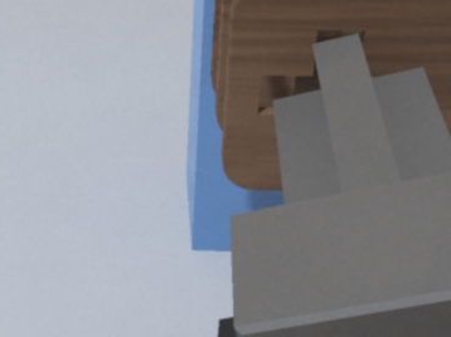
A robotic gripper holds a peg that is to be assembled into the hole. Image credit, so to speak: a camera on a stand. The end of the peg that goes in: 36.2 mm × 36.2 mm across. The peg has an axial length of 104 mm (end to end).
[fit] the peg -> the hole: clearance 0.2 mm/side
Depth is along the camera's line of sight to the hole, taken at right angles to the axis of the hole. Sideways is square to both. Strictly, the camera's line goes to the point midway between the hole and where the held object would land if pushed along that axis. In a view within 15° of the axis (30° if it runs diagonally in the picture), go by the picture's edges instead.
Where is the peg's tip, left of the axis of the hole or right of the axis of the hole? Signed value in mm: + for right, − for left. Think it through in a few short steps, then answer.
Tip at [351, 102], hole at [334, 96]
Gap along the axis ≈ 3.1 mm
Pushed straight in, it lands at [349, 96]
Its miss has a component of 14.3 px right
Scale that way ≈ 4.17 px/mm
Offset = 14.3 / 4.17 = 3.4 mm
Answer: +3.4

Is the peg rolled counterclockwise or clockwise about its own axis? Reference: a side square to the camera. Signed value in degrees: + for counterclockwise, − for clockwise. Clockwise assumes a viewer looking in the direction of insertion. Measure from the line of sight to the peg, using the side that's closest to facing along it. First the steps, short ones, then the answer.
Across its tip, its midline runs from [277, 118] to [427, 86]
Square to the camera, that would run from [277, 118] to [427, 86]
So it's rolled about 0°
Answer: 0

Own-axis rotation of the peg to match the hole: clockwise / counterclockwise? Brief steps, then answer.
Across its tip, its midline runs from [277, 118] to [427, 86]
Matched to the hole, that would run from [275, 99] to [427, 106]
So it's rolled about 18° counterclockwise
Answer: clockwise

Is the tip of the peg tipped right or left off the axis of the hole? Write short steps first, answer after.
Tip at [351, 102]
50 mm back along its center line: [381, 224]
If it were straight, that would be at [395, 225]
The difference has a component of 12.9 px left
At about 5.07 px/mm, that's 12.9 / 5.07 = 2.5 mm
Its back end leans asin(2.5 / 50) = 3° that way, so its tip points right
Answer: right
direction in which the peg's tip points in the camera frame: [0.13, -0.44, 0.89]
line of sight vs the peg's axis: 30°
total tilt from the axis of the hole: 3°
